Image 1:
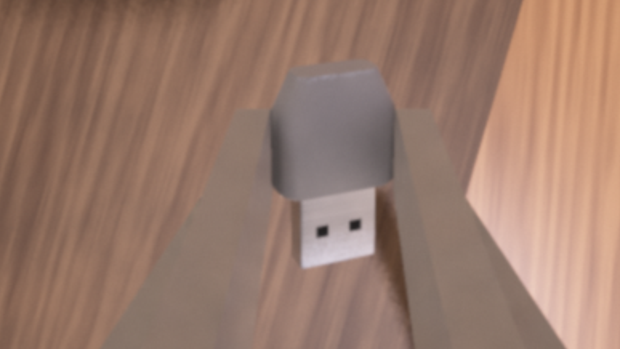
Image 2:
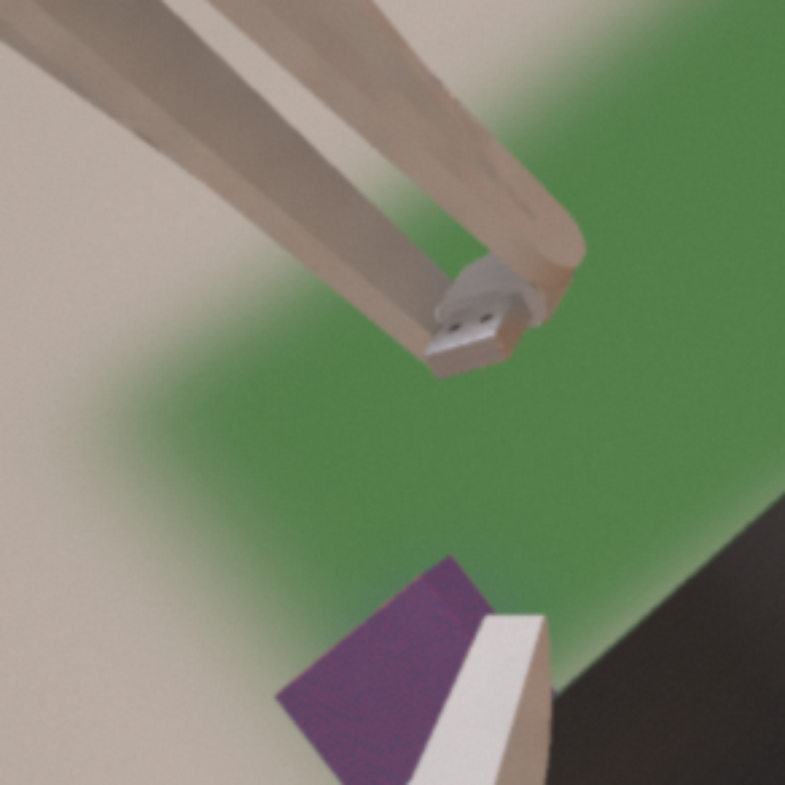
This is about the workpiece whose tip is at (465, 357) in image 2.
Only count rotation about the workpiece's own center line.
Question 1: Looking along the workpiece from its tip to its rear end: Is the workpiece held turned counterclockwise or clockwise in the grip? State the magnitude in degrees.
clockwise, 23°
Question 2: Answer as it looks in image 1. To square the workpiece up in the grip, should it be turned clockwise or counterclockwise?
clockwise
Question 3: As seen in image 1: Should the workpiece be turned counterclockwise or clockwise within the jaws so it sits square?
clockwise
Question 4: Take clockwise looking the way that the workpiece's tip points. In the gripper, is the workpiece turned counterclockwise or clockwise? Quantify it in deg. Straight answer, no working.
counterclockwise, 23°
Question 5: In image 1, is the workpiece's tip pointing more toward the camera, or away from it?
away
